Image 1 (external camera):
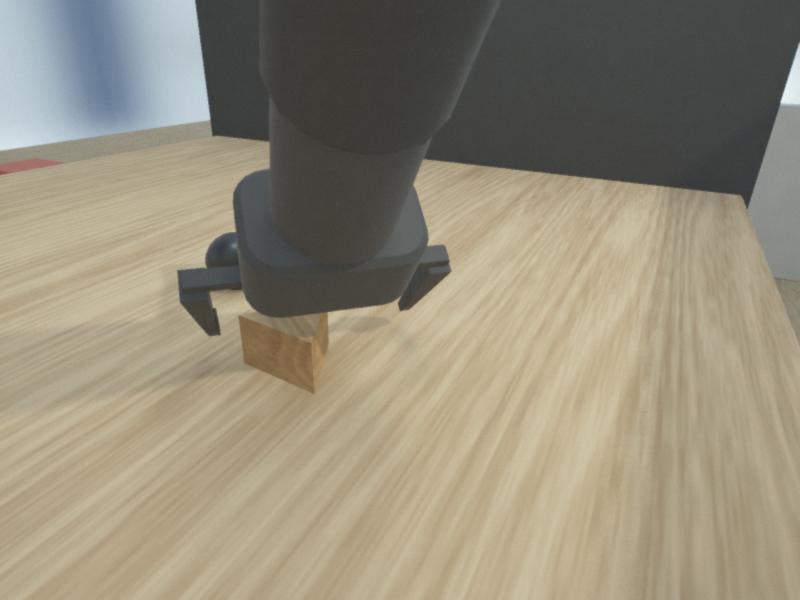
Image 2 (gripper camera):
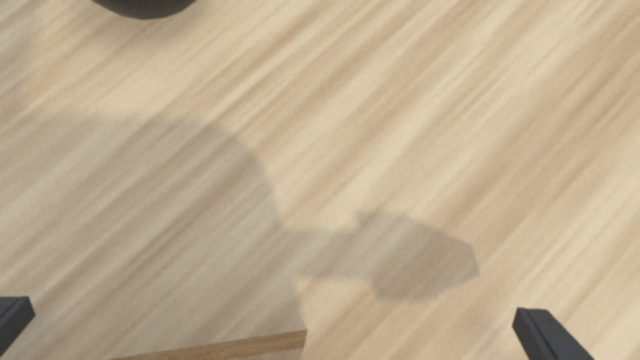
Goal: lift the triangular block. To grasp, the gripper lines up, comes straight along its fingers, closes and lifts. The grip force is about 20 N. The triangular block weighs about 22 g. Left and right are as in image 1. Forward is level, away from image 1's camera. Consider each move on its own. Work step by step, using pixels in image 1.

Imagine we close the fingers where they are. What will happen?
Open fingertips: (220, 330) and (398, 307)
Their height above the table: 15 mm
Way in: clear.
The fingers overlap it by 23 mm from their tips.
Width at the pads: 51 mm
Once gripped, the pads press on it head-on.
Weight: about 22 g
Center of mass: (294, 341)
The pads can hold that.
Answer: It's held firmly, and lifts cleanly.

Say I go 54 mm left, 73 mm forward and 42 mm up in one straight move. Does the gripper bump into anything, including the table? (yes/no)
Path of the gripper's tip: (313, 318) to (248, 215)
Height above the table: 15 mm to 57 mm
Nothing is in the way.
Answer: no

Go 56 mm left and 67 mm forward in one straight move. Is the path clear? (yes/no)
Path of the gripper's tip: (313, 318) to (249, 273)
Height above the table: 15 mm to 15 mm
Nothing is in the way.
Answer: yes
